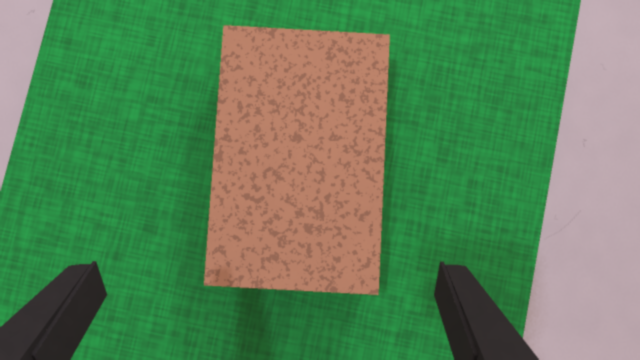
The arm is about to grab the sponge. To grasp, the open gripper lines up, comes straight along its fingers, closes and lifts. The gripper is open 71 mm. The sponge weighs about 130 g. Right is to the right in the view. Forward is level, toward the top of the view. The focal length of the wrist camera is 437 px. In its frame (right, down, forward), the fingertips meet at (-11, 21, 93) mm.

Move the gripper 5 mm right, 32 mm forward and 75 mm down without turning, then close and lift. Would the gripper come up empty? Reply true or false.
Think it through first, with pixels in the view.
Open fingertips: (212, 167) and (394, 167)
Their height above the table: 18 mm
Way in: clear.
The fingers overlap it by 15 mm from their tips.
Width at the pads: 63 mm
Once gripped, the pads press on it head-on.
Weight: about 130 g
Center of mass: (300, 161)
The pads can hold that.
Answer: false

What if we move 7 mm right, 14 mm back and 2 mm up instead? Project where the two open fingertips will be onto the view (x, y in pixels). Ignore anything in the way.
(130, 348) and (475, 348)
